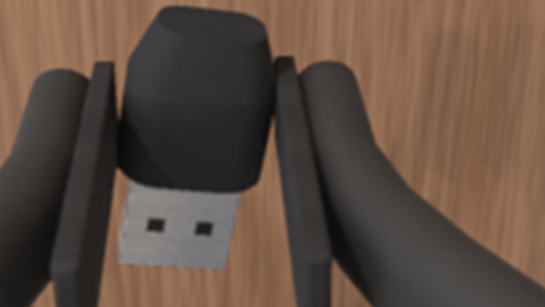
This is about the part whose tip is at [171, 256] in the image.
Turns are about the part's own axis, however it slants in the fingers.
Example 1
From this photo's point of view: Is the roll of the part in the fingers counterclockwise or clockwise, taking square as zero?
counterclockwise
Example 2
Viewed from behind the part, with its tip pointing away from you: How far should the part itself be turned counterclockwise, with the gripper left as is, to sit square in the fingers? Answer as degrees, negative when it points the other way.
-5
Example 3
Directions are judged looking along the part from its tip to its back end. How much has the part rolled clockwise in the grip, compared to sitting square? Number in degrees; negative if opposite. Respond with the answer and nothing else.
5
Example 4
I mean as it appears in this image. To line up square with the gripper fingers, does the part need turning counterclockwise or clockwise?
clockwise
